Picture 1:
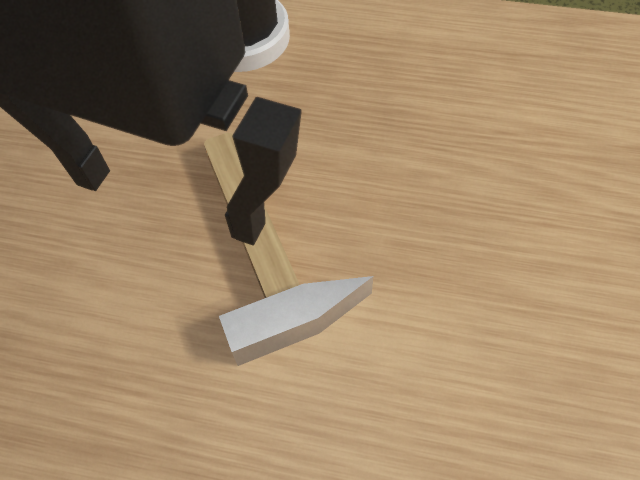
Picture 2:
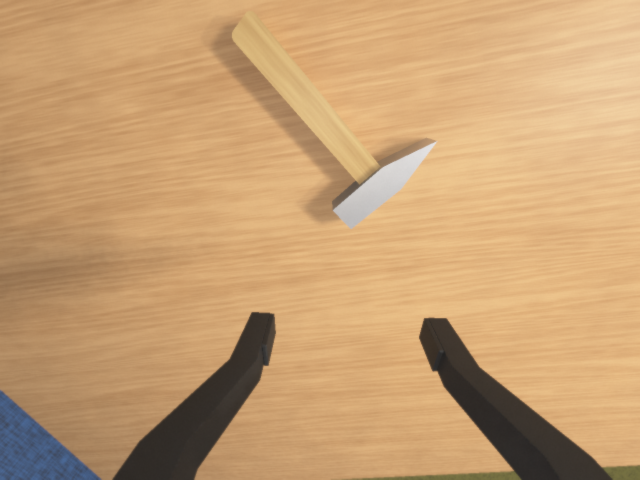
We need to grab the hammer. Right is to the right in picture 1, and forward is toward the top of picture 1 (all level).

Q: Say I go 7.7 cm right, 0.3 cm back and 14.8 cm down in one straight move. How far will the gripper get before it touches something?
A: About 15.8 cm
